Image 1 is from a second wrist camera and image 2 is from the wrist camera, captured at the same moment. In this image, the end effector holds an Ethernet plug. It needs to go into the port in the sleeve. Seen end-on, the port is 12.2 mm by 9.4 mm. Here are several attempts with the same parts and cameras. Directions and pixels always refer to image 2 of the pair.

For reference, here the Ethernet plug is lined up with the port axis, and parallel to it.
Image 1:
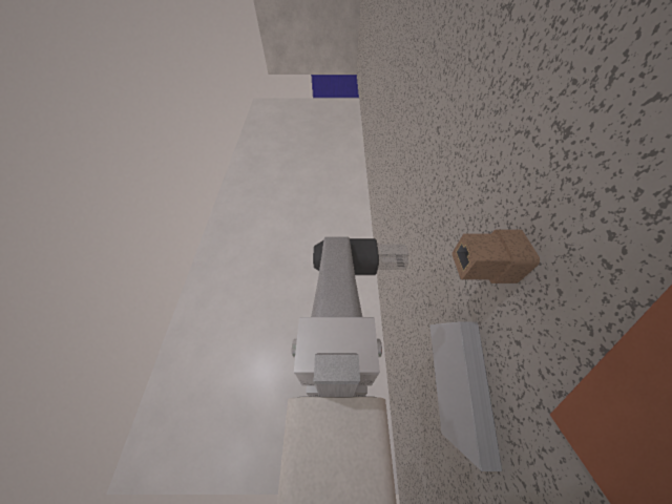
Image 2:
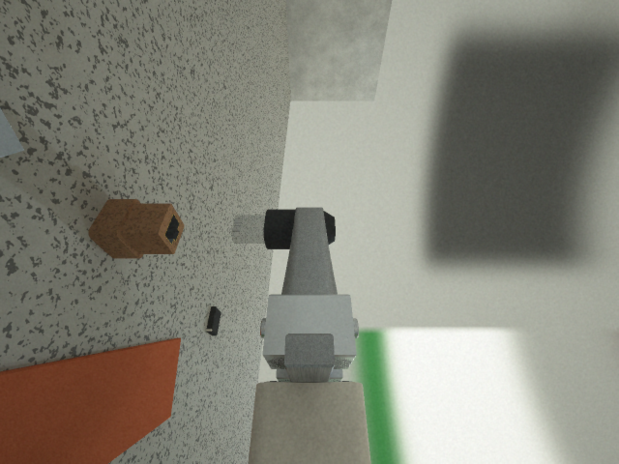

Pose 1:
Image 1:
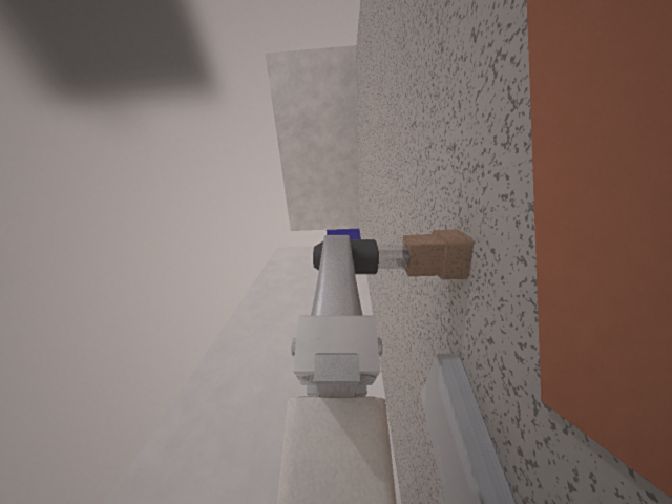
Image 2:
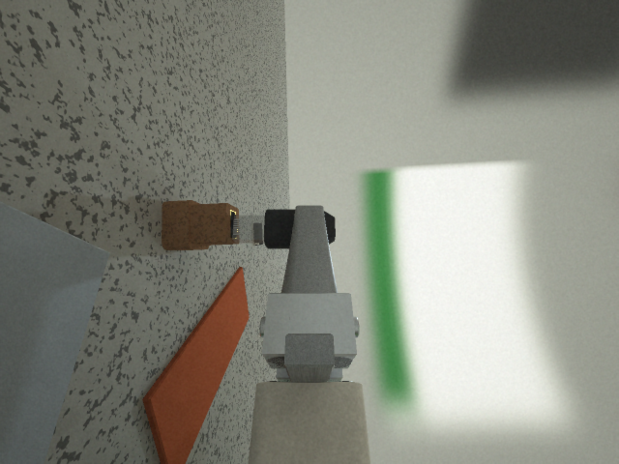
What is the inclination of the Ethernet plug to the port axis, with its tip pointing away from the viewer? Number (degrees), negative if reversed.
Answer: -3
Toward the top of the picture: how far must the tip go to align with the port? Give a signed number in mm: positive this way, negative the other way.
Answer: 2
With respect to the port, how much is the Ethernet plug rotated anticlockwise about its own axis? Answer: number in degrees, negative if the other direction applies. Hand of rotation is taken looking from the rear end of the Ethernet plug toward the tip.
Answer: -13
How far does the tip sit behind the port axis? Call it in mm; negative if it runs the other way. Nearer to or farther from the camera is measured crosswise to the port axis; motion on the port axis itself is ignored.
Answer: 0
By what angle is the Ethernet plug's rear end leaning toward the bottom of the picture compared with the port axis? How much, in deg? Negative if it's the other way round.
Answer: 3
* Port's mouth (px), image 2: (233,224)
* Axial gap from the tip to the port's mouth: 1 mm

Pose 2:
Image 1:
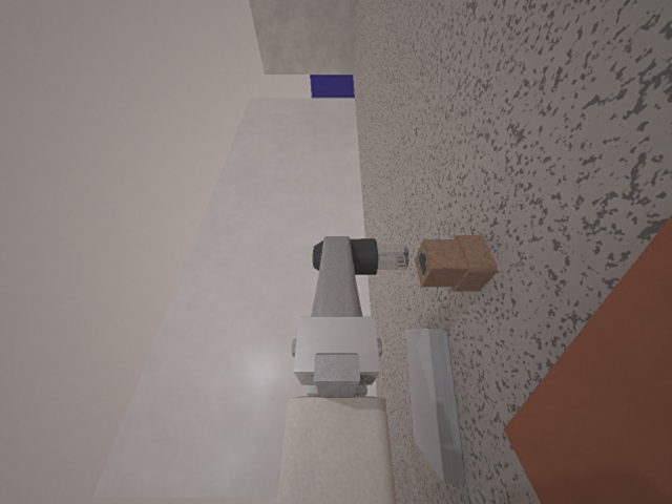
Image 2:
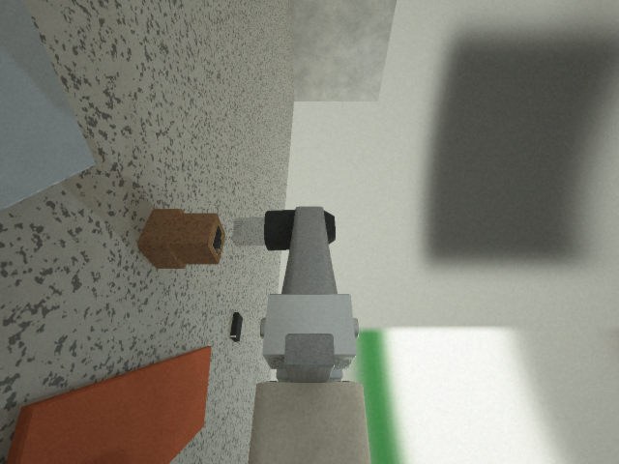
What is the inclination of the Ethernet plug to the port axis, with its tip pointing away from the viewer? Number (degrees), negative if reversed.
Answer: 1
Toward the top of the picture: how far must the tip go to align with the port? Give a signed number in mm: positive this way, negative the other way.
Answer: -3
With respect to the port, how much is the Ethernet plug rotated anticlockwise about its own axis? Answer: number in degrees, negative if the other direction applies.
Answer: 7
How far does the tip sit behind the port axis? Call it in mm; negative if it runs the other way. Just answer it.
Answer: 3
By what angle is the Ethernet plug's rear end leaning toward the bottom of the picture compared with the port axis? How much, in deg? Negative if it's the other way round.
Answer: -2
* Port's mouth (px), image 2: (217,239)
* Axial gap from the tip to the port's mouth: 7 mm

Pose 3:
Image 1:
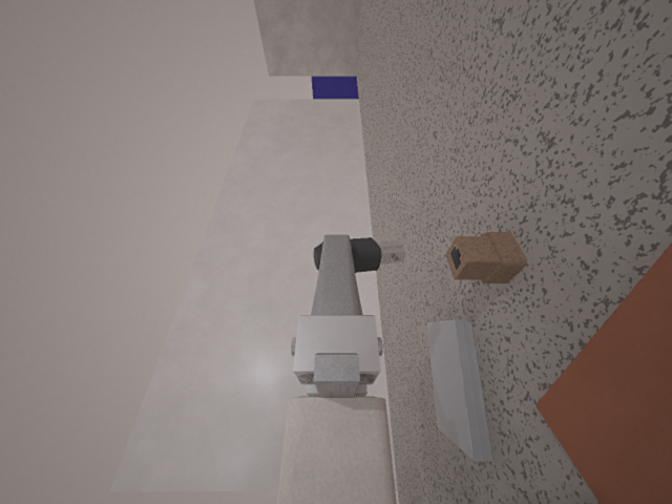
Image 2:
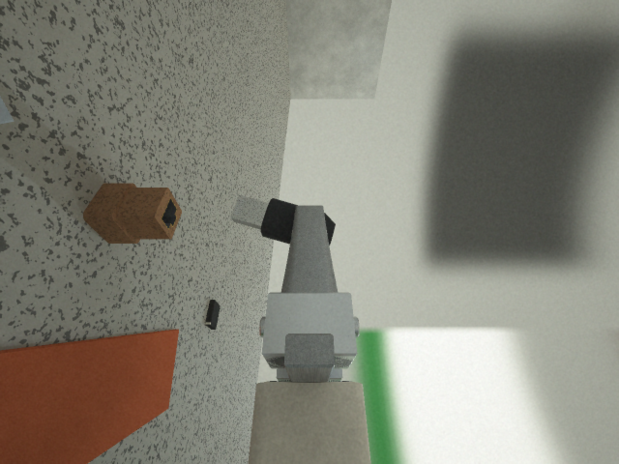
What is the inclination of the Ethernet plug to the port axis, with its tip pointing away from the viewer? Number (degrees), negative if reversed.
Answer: 2
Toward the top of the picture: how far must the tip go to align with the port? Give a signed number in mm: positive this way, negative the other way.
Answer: -2
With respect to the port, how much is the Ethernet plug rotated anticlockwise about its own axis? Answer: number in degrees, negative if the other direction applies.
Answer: 21
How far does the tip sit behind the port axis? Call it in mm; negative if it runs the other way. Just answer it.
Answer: 3
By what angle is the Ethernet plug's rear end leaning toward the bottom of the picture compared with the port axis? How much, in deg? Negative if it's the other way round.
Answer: 16
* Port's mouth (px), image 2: (169,213)
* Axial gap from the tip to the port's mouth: 30 mm
